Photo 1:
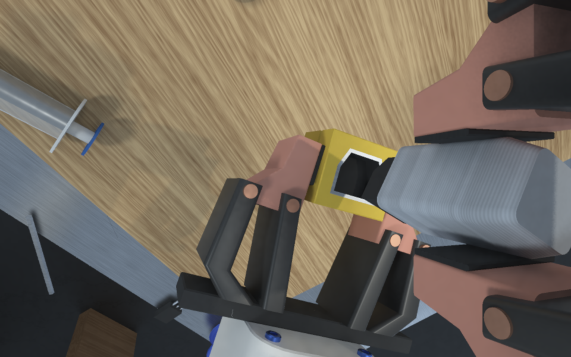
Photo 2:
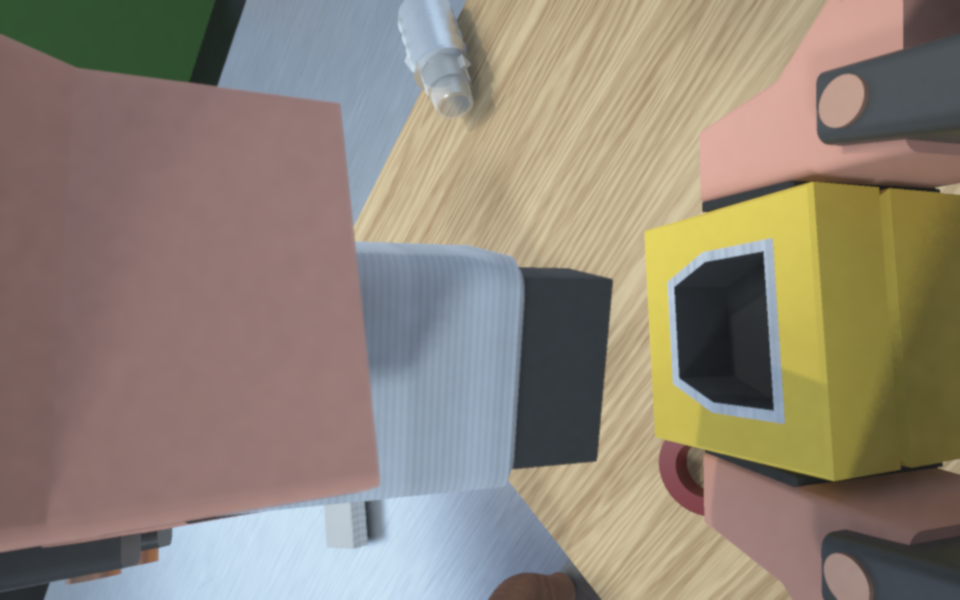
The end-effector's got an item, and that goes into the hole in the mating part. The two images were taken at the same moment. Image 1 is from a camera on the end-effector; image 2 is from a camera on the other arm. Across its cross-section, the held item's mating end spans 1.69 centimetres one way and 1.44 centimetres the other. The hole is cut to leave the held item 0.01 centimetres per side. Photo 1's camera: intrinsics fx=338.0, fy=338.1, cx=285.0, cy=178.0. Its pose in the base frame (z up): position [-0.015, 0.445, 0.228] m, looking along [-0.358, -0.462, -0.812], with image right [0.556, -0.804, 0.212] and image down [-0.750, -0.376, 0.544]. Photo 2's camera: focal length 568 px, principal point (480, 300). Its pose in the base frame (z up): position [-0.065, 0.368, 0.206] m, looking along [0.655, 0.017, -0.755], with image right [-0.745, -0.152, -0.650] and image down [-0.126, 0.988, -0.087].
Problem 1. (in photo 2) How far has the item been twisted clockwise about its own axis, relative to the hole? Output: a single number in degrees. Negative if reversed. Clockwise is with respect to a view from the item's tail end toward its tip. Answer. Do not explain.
13.2
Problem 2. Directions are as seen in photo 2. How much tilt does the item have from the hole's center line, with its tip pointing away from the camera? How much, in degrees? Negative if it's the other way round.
-3.1
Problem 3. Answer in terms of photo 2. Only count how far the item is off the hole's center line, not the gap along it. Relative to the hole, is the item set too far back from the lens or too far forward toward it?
Too far forward toward the lens, 2.4 mm.
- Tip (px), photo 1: (392, 188)
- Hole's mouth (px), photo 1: (359, 176)
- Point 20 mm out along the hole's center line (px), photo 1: (395, 181)
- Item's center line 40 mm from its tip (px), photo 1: (534, 200)
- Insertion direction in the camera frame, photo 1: [-0.32, -0.08, 0.94]
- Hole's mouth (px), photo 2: (718, 331)
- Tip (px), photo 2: (570, 352)
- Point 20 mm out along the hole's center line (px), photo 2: (570, 337)
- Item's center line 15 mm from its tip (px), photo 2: (424, 356)
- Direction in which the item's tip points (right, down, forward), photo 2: [0.95, 0.00, 0.30]
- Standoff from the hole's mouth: 0.0215 m
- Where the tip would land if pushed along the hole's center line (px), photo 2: (734, 344)
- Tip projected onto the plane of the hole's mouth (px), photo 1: (354, 182)
